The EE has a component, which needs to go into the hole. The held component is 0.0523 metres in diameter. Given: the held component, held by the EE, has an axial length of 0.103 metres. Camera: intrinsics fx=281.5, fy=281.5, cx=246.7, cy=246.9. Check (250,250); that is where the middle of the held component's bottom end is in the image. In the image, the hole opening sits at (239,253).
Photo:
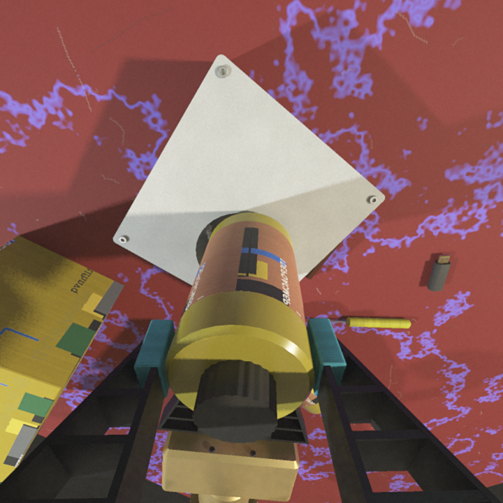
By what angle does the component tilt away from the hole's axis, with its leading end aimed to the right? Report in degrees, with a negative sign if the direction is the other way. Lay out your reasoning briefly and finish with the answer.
Leading end at (250,250)
50 mm back along its center line: (245,304)
If it were straight, that would be at (251,304)
The difference has a component of 5.8 px to the left
At about 2.13 px/mm, that's 5.8 / 2.13 = 2.7 mm
Its back end leans asin(2.7 / 50) = 3° that way, so its leading end points to the right
Final answer: 3
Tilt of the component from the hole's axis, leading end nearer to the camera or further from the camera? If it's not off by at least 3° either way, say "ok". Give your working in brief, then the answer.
If it were straight, the component would be seen about 31° from end-on
It's seen about 31° from end-on
Its back end leans 31 - 31 = 0°
Final answer: ok
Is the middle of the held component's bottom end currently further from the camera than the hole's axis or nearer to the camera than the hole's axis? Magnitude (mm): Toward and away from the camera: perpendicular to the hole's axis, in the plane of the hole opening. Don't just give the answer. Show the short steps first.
Leading end at (250,250), hole at (239,253)
Gap along the axis ≈ 1.5 mm
Pushed straight in, it lands at (250,248)
Its miss has a component of 5.0 px nearer to the camera
Scale that way ≈ 1.36 px/mm
Offset = 5.0 / 1.36 = 3.7 mm
Final answer: 3.7 mm nearer
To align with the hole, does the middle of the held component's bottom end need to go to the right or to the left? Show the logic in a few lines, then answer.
Leading end at (250,250), hole at (239,253)
Gap along the axis ≈ 1.5 mm
Pushed straight in, it lands at (250,248)
Its miss has a component of 10.5 px to the right
Scale that way ≈ 1.59 px/mm
Offset = 10.5 / 1.59 = 6.6 mm
Final answer: left
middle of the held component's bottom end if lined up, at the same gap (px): (239,254)
